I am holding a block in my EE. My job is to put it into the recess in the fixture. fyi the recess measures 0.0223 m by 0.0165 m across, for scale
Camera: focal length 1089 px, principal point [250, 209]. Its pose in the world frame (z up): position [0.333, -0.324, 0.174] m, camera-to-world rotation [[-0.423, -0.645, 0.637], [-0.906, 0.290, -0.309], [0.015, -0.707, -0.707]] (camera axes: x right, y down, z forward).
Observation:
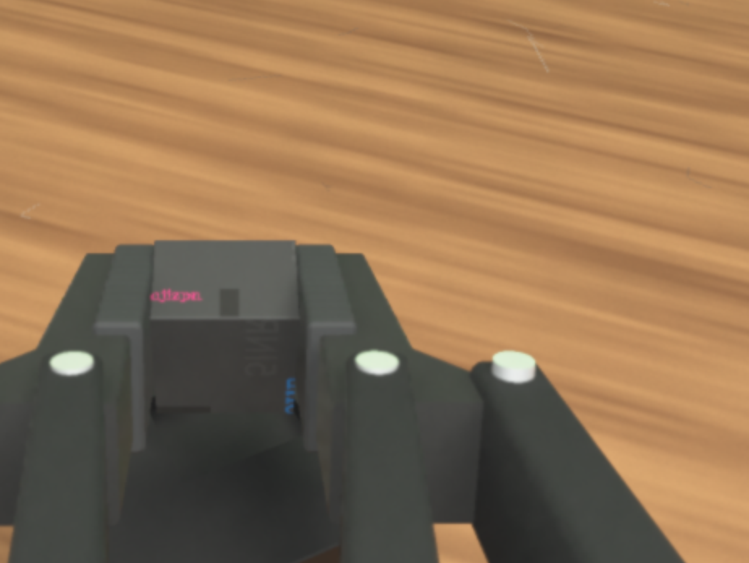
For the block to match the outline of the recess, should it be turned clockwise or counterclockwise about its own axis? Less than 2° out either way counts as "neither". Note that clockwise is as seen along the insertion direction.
Counterclockwise

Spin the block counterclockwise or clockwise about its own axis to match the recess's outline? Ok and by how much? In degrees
Counterclockwise, 24.2°

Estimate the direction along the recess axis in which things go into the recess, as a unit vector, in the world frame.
[0.00, 0.00, -1.00]

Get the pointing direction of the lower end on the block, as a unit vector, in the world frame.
[0.01, 0.00, -1.00]

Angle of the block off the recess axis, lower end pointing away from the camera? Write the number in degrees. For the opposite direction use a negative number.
0.2

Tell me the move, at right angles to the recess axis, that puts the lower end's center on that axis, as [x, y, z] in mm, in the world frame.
[-0.9, -0.1, 0.0]

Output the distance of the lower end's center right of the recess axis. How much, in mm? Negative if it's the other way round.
-0.5

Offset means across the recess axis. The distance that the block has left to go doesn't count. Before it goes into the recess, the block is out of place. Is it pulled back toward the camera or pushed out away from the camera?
Pushed out

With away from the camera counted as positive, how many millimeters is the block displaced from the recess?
0.7 mm
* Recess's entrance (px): [227, 415]
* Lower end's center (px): [224, 374]
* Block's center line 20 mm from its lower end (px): [225, 288]
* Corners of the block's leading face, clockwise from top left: [160, 336], [288, 336], [292, 413], [156, 413]
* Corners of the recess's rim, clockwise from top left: [143, 400], [268, 354], [313, 430], [183, 482]
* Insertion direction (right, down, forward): [-0.01, 0.71, 0.71]
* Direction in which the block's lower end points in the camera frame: [-0.02, 0.70, 0.71]
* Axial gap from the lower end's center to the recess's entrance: 10.0 mm
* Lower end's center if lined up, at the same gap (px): [227, 377]
